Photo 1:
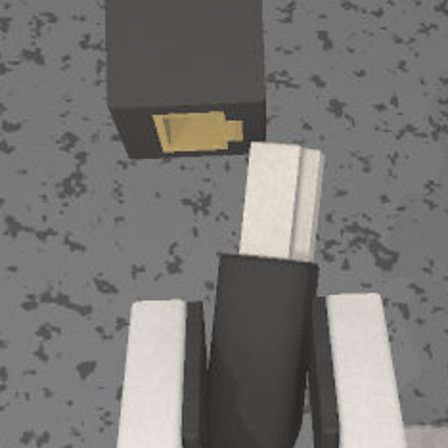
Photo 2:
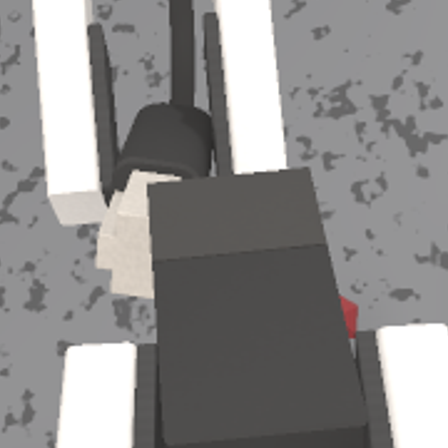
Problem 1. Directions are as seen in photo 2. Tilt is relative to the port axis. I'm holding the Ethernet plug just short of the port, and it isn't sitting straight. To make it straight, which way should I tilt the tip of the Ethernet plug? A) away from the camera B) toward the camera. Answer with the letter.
A
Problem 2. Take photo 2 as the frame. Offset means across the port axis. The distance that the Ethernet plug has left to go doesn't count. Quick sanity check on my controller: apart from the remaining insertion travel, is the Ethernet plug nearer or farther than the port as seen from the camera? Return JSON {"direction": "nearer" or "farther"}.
{"direction": "farther"}
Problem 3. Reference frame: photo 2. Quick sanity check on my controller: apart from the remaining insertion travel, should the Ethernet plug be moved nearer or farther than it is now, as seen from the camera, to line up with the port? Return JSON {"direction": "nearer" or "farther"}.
{"direction": "nearer"}
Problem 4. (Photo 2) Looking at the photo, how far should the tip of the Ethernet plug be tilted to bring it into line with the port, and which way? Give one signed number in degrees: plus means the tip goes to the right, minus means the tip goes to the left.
8°
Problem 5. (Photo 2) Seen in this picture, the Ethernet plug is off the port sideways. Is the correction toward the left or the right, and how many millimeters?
Toward the right, 12 mm
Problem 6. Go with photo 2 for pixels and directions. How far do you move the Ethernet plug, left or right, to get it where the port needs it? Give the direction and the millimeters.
12 mm right
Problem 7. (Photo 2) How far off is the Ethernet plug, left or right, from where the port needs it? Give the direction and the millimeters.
12 mm left
